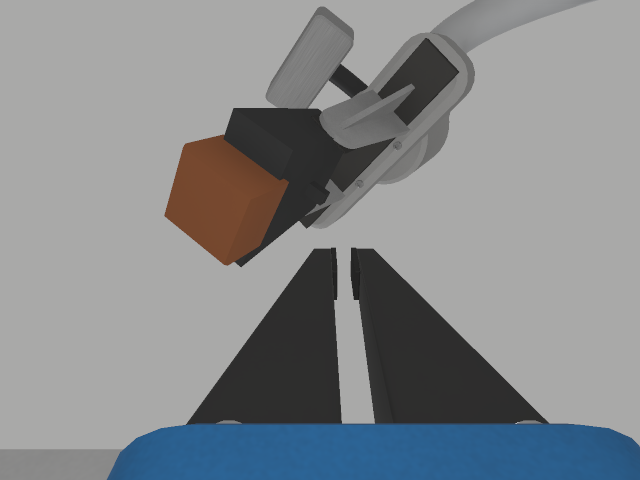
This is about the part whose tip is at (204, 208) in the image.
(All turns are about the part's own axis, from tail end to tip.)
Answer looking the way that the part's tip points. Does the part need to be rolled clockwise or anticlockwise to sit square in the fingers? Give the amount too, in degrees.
anticlockwise, 13.7 degrees

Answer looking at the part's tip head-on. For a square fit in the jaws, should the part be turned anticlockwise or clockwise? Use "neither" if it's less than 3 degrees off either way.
clockwise

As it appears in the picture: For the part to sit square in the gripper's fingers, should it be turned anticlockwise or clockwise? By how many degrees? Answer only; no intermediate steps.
clockwise, 13.7 degrees
